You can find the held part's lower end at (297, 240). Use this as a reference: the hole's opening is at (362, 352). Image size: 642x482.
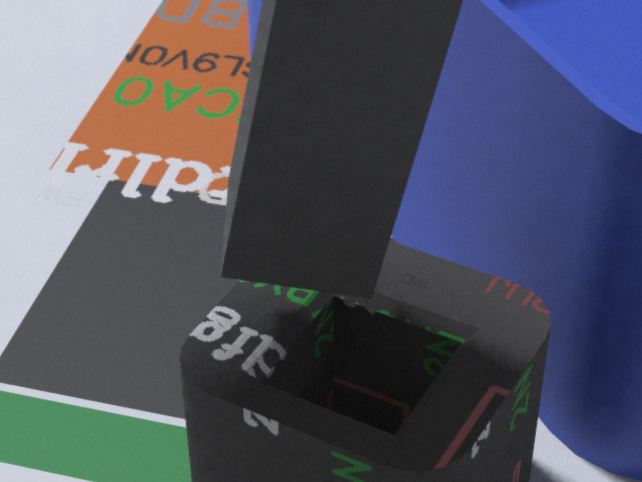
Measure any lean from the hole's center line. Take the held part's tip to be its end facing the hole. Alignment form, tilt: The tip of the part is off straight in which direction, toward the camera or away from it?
The tip is off straight by 2° away from the camera.
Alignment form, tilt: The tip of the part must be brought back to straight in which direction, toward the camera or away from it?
The tip must be brought back 2° toward the camera.
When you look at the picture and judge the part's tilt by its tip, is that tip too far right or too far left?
The tip is too far left.
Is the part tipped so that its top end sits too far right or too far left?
right
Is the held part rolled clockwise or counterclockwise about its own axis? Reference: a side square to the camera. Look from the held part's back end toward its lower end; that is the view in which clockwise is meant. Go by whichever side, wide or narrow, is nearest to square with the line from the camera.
Counterclockwise
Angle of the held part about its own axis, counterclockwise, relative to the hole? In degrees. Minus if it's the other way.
29
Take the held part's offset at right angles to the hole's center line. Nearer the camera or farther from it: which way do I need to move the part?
Nearer the camera.
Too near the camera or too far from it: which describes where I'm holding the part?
Too far from it.
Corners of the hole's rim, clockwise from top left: (333, 286), (462, 332), (394, 425), (259, 372)
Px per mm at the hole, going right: 6.6
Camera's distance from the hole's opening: 22.3 cm
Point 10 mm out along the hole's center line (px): (363, 302)
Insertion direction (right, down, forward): [0.05, 0.72, 0.69]
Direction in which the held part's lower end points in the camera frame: [-0.15, 0.68, 0.72]
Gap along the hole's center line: 17 mm
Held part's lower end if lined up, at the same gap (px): (363, 267)
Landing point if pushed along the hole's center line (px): (298, 324)
